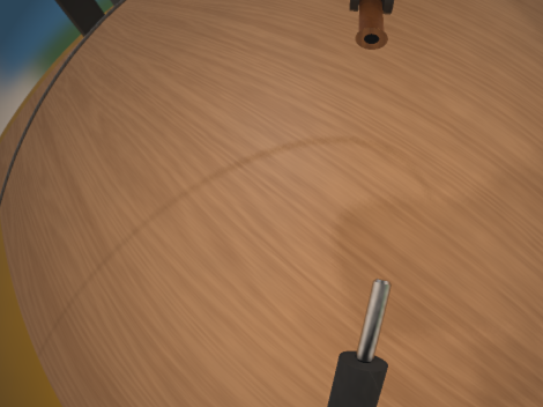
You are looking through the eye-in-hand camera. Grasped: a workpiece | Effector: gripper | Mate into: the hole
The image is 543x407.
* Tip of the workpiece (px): (382, 279)
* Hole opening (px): (371, 38)
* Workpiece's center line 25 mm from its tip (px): (356, 388)
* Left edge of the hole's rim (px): (363, 39)
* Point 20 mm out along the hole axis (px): (372, 88)
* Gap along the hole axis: 69.0 mm
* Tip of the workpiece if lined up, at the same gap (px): (371, 279)
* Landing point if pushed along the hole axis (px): (380, 30)
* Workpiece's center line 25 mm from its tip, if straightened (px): (378, 395)
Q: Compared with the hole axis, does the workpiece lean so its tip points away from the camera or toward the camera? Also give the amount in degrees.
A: Toward, 6 degrees
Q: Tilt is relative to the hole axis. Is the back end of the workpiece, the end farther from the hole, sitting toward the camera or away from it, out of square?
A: Away from it
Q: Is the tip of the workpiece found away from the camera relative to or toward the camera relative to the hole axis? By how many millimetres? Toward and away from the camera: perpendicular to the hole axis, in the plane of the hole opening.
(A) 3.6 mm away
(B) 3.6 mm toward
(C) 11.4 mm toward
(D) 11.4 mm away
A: B
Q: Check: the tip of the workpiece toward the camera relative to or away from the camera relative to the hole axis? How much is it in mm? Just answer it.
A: Toward, 3.6 mm
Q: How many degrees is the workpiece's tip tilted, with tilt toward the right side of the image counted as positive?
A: 11°
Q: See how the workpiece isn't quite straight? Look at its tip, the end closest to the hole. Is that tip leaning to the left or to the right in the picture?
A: Right
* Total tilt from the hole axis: 13 degrees
